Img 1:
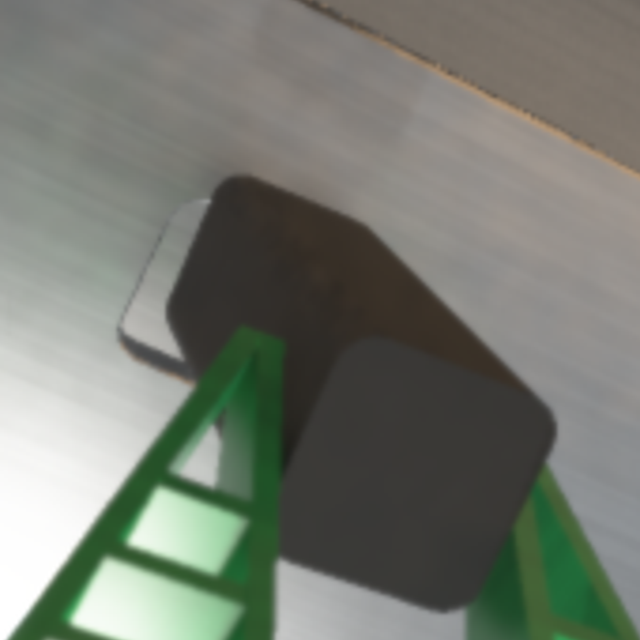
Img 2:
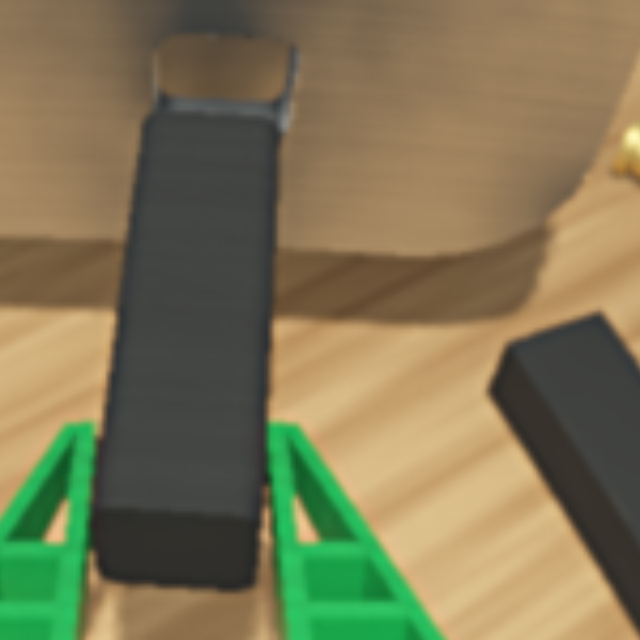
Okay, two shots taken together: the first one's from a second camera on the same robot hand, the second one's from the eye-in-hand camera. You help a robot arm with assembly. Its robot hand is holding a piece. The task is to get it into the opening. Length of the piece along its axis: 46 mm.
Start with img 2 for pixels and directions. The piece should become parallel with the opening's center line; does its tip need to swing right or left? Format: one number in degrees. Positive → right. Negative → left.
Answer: -3
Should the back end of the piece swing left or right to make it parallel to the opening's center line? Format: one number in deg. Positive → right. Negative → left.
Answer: +3
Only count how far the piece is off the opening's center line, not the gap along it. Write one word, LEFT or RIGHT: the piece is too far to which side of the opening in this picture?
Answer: LEFT
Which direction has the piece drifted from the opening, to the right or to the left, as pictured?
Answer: It has drifted to the left.
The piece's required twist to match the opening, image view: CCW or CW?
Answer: CW
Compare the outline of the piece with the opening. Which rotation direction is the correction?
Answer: Clockwise
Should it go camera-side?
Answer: Yes.
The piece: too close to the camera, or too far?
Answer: Too far
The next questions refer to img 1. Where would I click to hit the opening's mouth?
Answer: x=225, y=306
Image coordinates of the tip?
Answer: x=271, y=280
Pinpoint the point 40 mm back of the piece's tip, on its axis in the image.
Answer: x=388, y=446
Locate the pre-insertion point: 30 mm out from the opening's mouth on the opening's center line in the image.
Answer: x=269, y=413
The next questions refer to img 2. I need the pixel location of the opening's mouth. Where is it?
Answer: x=224, y=90
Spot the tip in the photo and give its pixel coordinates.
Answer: x=210, y=161
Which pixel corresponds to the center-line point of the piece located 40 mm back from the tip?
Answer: x=181, y=492
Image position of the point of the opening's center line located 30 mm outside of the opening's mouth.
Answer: x=224, y=311
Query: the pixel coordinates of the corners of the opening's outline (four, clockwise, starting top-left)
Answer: x=157, y=34, x=300, y=42, x=285, y=142, x=153, y=135
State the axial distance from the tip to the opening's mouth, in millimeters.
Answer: 6 mm
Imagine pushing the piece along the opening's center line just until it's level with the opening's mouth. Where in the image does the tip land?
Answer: x=210, y=121
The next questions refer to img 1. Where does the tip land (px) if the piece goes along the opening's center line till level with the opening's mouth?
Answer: x=262, y=262
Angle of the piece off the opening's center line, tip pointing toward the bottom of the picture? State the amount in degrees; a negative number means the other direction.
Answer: -1
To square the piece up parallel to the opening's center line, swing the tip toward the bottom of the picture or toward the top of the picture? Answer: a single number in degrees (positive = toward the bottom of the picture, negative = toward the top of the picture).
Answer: +1
